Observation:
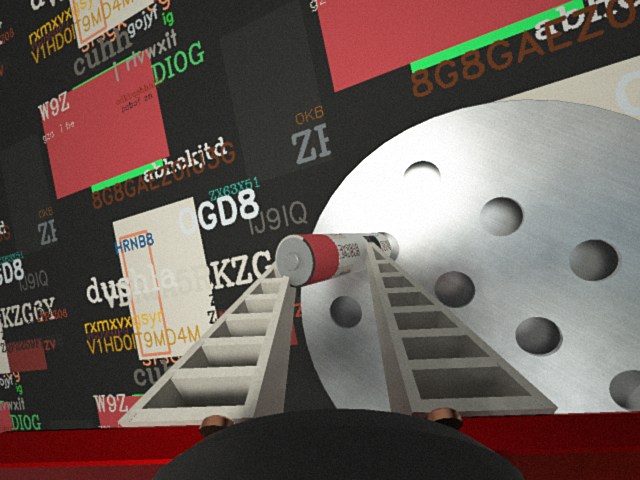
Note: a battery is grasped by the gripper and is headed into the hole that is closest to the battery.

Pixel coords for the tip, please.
(375, 249)
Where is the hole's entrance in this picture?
(381, 248)
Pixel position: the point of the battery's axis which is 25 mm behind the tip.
(351, 252)
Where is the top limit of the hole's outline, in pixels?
(381, 231)
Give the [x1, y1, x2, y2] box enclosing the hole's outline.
[364, 231, 399, 266]
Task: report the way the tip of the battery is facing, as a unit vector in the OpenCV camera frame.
[0.57, -0.04, 0.82]
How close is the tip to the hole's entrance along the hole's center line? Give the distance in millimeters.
Can't tell exactly from nearly end-on: roughly 10 to 28 mm. A look from the side would help.
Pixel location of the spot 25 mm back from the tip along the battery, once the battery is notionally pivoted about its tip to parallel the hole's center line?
(368, 252)
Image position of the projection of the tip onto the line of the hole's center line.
(378, 250)
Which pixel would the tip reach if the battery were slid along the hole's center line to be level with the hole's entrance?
(378, 247)
